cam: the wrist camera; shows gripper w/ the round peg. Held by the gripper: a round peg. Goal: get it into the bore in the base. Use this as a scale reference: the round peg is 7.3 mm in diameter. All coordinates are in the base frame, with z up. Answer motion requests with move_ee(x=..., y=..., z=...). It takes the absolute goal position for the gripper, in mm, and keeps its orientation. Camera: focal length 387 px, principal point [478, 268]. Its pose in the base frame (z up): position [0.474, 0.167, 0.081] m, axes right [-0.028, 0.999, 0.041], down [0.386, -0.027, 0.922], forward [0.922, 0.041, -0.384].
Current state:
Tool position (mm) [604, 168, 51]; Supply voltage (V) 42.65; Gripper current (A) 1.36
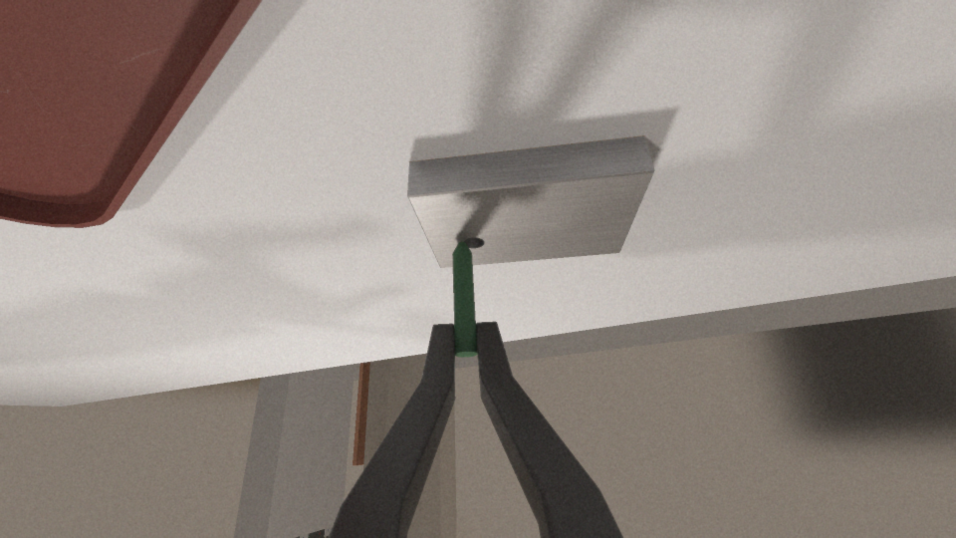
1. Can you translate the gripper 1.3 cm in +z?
move_ee(x=604, y=168, z=64)
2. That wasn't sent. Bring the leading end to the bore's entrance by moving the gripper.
move_ee(x=604, y=173, z=51)
